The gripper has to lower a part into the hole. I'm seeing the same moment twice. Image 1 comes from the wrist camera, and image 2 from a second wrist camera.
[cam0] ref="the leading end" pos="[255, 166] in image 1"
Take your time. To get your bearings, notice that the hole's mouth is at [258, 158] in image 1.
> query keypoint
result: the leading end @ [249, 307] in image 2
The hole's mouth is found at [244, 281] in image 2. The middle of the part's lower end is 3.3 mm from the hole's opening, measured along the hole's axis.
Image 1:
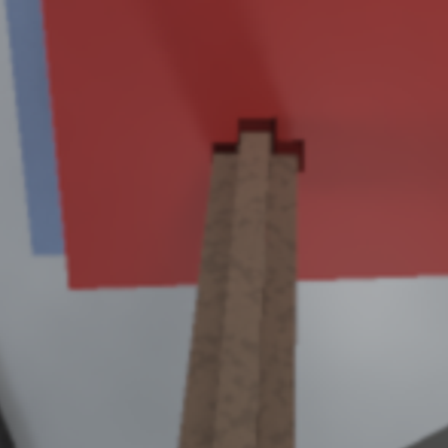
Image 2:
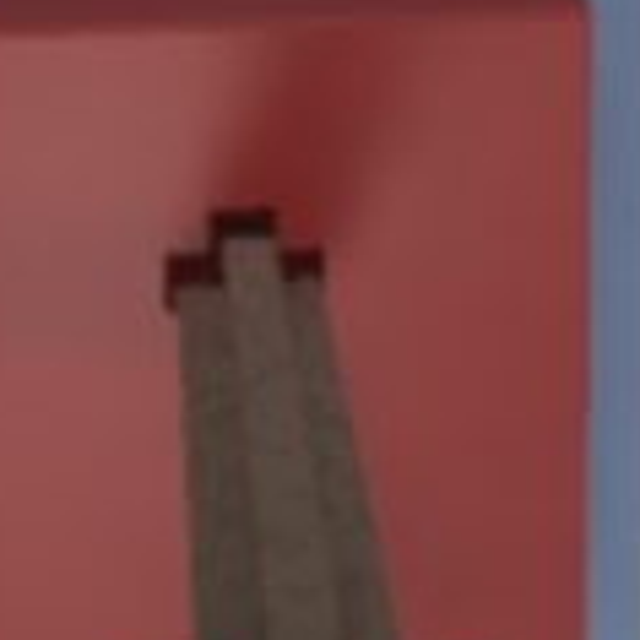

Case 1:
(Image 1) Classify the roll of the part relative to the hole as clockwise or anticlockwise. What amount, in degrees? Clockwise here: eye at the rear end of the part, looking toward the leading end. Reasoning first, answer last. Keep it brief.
Across its leading end, its midline runs from [214, 165] to [297, 167]
Matched to the hole, that would run from [214, 165] to [297, 167]
So it's rolled about 0°
Answer: 0°
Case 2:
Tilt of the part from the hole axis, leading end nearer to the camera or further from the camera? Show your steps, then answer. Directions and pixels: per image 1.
Leading end at [255, 166]
30 mm back along its center line: [245, 320]
If it were straight, that would be at [266, 303]
The difference has a component of 17.1 px further from the camera
At about 6.22 px/mm, that's 17.1 / 6.22 = 2.7 mm
Its rear end leans asin(2.7 / 30) = 5° that way, so its leading end points nearer to the camera
Answer: Nearer
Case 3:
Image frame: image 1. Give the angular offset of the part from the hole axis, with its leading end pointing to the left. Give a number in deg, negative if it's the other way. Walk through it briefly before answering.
Leading end at [255, 166]
30 mm back along its center line: [245, 320]
If it were straight, that would be at [266, 303]
The difference has a component of 21.9 px to the left
At about 7.81 px/mm, that's 21.9 / 7.81 = 2.8 mm
Its rear end leans asin(2.8 / 30) = 5° that way, so its leading end points to the right
Answer: -5
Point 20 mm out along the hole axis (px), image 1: [265, 239]
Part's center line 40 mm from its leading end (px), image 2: [286, 585]
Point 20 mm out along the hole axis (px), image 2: [237, 418]
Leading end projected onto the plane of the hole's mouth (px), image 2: [250, 287]
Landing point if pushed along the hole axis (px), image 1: [254, 154]
